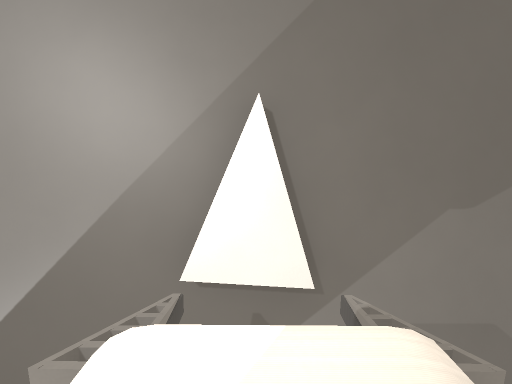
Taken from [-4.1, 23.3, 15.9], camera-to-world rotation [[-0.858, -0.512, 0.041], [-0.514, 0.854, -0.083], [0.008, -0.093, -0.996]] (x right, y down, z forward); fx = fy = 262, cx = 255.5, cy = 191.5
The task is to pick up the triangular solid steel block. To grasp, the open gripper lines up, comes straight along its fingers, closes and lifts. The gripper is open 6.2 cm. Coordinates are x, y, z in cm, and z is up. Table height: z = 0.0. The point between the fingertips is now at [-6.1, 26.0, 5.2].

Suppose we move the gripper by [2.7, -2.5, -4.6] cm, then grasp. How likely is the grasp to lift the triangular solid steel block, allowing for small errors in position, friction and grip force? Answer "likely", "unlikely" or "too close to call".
too close to call
